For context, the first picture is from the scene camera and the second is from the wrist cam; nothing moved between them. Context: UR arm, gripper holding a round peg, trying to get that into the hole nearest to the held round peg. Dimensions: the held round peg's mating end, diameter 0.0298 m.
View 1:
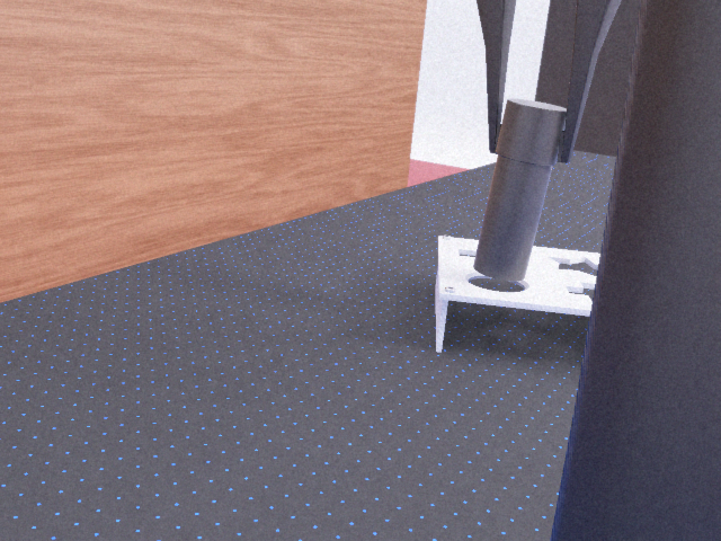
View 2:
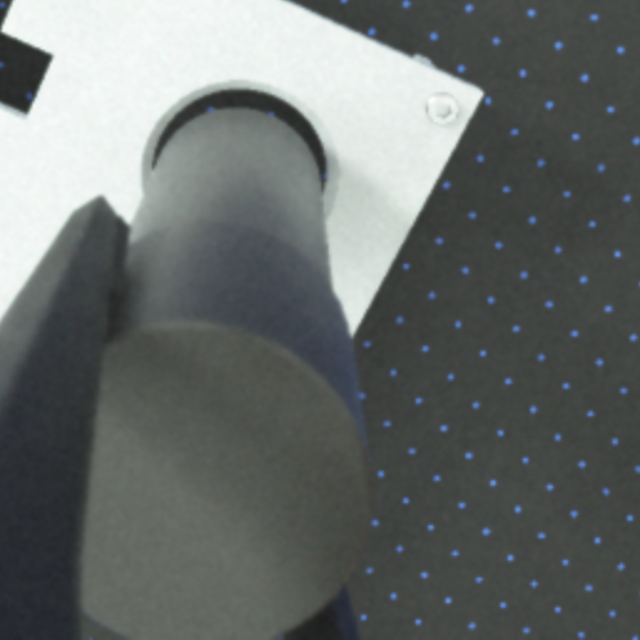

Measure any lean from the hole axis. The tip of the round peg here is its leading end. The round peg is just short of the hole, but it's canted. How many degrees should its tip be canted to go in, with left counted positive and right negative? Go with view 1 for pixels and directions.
-4°
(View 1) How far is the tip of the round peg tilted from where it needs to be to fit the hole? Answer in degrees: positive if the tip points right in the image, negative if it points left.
-4°
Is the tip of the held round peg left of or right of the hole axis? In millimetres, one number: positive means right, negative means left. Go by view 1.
0.3
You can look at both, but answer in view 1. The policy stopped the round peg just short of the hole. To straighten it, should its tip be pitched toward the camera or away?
Its tip should be pitched toward the camera.
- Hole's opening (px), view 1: [497, 281]
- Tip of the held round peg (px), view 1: [499, 271]
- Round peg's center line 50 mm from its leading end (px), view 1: [518, 186]
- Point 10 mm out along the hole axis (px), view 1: [499, 264]
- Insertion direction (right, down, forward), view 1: [-0.09, 0.95, 0.30]
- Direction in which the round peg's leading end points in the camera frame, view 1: [-0.16, 0.93, 0.34]
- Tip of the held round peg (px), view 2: [236, 189]
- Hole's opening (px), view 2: [239, 176]
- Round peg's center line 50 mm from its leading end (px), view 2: [220, 300]
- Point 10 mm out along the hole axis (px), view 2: [239, 196]
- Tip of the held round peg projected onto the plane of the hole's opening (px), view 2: [236, 178]
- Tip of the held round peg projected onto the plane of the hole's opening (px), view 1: [497, 281]
